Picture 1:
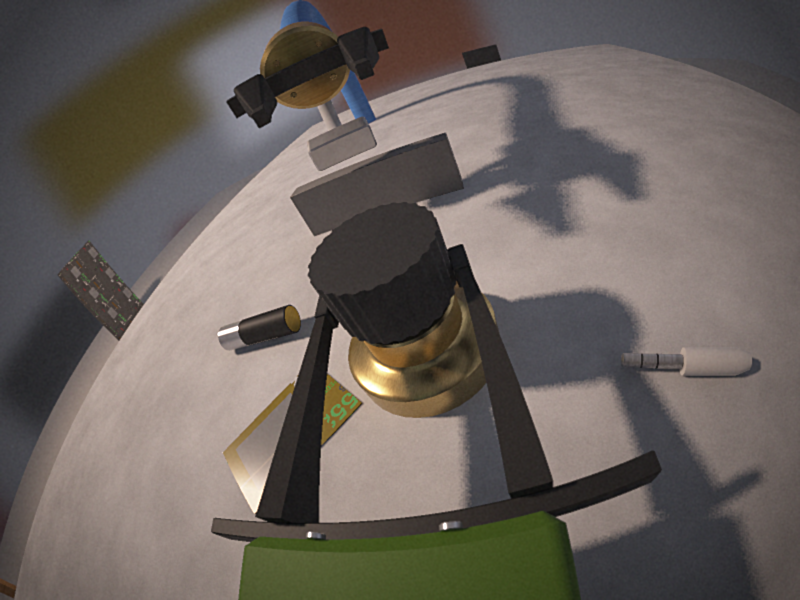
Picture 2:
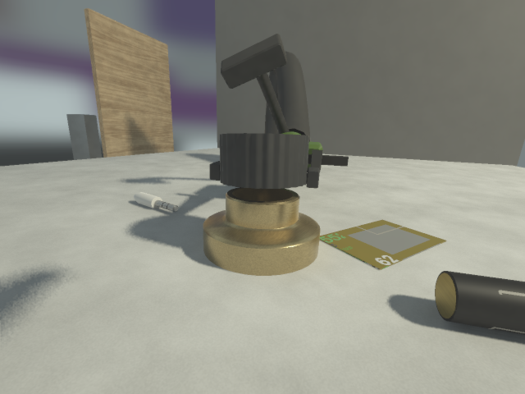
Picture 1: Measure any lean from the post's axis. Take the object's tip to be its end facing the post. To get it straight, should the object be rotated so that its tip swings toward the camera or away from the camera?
Toward the camera
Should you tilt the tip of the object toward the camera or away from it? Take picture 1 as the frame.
toward
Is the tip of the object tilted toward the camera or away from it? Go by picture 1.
away
